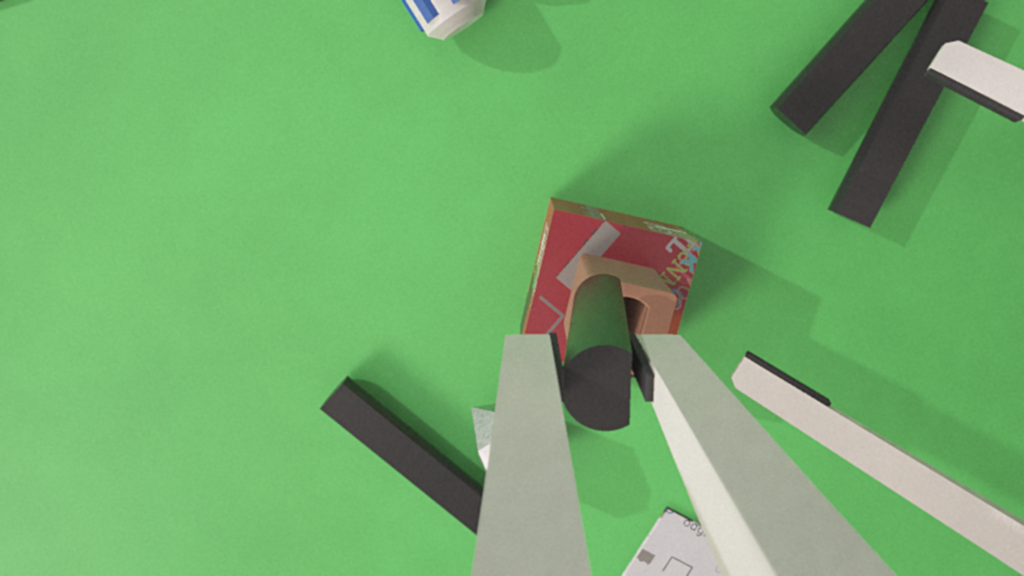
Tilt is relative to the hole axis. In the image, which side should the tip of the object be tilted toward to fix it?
Left
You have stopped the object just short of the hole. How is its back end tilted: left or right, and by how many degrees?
Left, 5°
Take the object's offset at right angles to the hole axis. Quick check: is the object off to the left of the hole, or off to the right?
It's off to the left.
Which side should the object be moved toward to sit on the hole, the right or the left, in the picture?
right
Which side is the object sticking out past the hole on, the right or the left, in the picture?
left
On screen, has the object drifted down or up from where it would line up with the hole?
Up
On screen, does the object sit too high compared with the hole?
Yes
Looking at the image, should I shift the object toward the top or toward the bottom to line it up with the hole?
Shift it toward the bottom of the image.
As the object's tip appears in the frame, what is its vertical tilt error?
Tip tilted down
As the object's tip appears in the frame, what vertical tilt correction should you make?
Tip tilted up
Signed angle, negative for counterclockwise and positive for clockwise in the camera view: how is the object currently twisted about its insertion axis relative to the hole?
-13°
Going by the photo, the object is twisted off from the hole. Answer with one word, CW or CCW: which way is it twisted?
CCW
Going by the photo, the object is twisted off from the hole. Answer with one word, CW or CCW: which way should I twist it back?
CW
